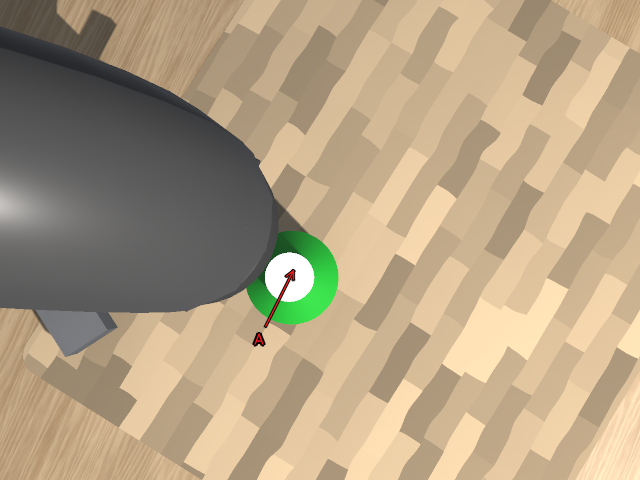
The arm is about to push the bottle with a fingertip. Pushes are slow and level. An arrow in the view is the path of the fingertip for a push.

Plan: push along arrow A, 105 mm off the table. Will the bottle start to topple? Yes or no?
Yes
